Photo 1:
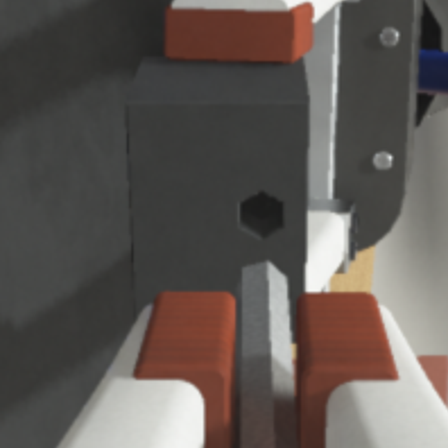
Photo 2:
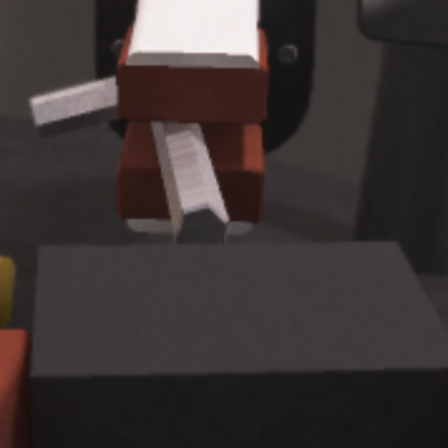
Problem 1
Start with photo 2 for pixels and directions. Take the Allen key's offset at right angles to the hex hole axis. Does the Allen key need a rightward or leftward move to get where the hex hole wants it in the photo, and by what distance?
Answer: Rightward, 2.2 mm
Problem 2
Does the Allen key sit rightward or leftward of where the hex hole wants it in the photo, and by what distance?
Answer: Leftward, 2.2 mm
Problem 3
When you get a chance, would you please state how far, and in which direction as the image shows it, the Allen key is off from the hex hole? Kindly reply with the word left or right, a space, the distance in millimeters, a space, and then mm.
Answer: left 2.2 mm
